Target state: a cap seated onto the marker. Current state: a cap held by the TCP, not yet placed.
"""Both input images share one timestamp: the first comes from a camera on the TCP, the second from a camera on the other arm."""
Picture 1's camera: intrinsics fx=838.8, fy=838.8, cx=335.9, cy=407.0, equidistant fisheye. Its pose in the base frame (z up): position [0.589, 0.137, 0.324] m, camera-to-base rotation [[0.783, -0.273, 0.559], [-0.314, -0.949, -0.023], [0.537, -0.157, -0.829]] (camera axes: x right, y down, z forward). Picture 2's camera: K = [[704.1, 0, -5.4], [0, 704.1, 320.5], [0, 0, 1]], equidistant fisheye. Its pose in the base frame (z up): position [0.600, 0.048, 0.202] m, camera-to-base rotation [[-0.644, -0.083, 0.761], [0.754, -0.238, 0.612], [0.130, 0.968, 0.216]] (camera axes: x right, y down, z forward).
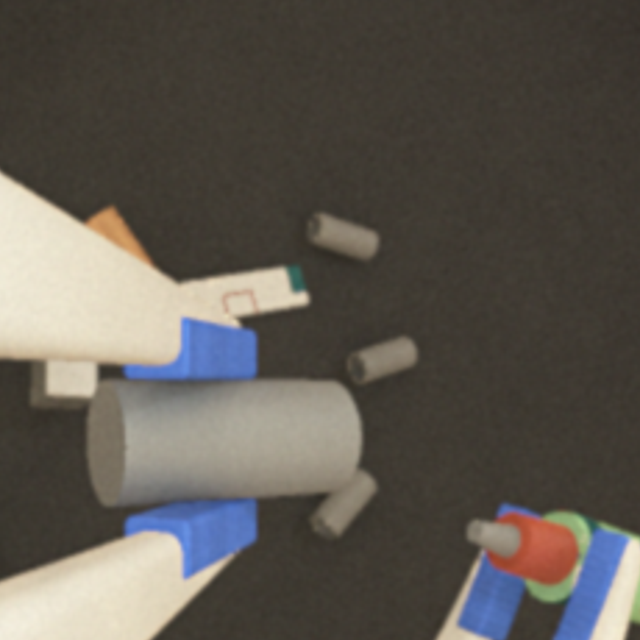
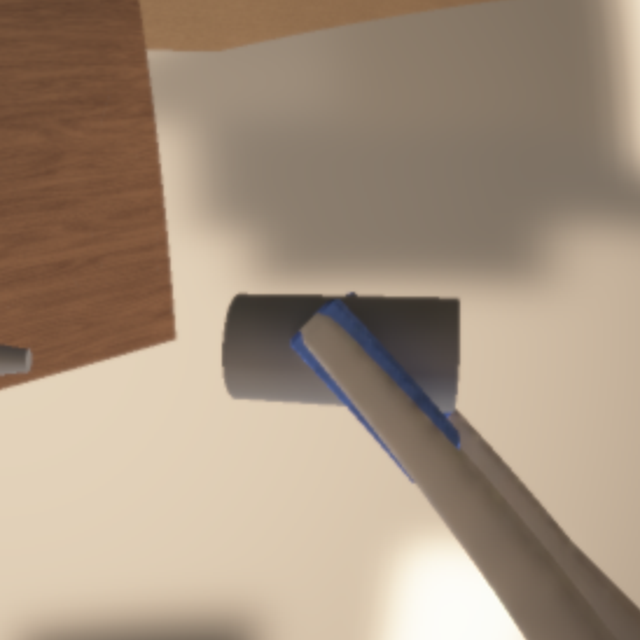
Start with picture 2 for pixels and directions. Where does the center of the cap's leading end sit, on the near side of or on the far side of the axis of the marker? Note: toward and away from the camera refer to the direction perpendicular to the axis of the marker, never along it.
Far side
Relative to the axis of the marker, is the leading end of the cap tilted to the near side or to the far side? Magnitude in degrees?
Far side, 18°
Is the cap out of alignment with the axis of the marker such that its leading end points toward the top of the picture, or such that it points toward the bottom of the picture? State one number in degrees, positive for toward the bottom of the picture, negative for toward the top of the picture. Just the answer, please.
-1
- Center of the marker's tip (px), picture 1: (474, 530)
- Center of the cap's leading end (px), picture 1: (330, 436)
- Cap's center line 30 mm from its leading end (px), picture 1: (115, 442)
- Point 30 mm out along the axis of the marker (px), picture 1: (317, 481)
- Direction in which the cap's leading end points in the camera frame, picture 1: [0.83, -0.01, 0.55]
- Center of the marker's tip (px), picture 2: (28, 360)
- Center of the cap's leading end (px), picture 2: (236, 346)
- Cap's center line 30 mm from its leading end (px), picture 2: (448, 354)
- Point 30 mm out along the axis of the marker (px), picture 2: (248, 367)
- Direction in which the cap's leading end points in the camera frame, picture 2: [-0.82, -0.03, 0.57]
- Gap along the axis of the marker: 28.6 mm
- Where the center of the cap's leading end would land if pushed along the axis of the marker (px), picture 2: (39, 341)
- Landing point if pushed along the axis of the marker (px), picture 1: (476, 488)
